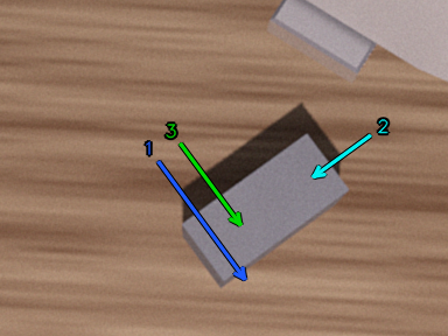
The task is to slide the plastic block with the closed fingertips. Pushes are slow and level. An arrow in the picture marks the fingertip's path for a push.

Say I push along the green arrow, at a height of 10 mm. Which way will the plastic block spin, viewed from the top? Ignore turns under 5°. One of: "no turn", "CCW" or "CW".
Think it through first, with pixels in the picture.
The push goes from (181, 144) to (239, 223).
In the picture, it goes mostly down.
The center of mass is at (262, 214).
The push's line passes left of the center of mass.
Pushing down, left of the center of mass, turns it counterclockwise.
Answer: CCW
